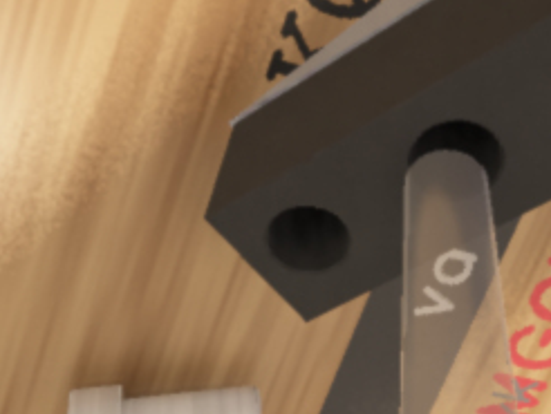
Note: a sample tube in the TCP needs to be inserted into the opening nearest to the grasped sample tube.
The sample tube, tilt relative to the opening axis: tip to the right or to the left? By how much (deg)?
1° right

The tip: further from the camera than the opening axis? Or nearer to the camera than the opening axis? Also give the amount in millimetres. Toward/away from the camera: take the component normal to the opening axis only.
3.9 mm further

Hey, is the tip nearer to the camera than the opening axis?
no

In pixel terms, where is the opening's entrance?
(456, 160)

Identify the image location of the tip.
(445, 182)

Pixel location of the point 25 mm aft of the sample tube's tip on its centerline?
(450, 258)

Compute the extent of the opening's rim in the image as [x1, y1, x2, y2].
[411, 121, 502, 197]

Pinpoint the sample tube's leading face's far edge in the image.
(449, 211)

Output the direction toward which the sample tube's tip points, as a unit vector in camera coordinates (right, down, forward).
[0.08, -0.51, 0.86]

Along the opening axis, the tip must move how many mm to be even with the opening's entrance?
2.2 mm

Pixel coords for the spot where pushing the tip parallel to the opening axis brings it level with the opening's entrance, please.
(445, 176)

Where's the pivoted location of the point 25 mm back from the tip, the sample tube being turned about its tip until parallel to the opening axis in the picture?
(453, 258)
